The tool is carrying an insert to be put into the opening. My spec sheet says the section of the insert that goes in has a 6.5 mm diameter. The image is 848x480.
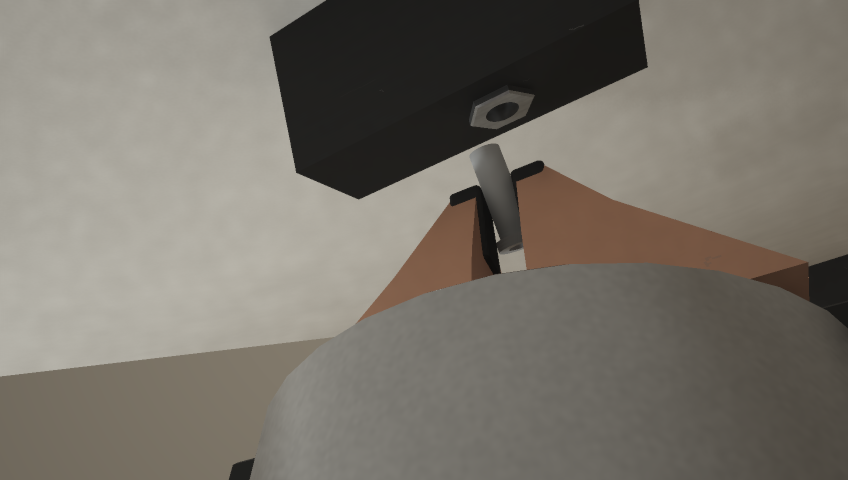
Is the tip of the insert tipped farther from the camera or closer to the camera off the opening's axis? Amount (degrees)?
Closer, 4.1°

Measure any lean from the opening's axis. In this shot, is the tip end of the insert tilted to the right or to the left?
It's tilted to the left.

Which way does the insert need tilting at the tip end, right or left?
Right

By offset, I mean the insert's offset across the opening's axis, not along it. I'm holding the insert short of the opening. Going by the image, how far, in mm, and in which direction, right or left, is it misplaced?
6.1 mm, left

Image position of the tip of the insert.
(484, 151)

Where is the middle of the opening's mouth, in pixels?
(502, 112)

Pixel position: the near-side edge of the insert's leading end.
(482, 146)

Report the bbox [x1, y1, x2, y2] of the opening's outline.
[486, 102, 518, 121]

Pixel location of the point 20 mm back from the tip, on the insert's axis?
(518, 240)

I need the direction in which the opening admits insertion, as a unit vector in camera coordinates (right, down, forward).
[-0.25, -0.92, 0.30]

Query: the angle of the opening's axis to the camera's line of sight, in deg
62.3°

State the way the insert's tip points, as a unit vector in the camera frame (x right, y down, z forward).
[-0.31, -0.92, 0.24]

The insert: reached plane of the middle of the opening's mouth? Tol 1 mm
No

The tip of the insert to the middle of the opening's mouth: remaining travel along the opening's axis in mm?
6.9 mm

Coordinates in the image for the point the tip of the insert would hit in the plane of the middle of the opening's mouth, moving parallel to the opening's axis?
(474, 122)

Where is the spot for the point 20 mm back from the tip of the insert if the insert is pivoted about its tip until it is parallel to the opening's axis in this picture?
(512, 240)
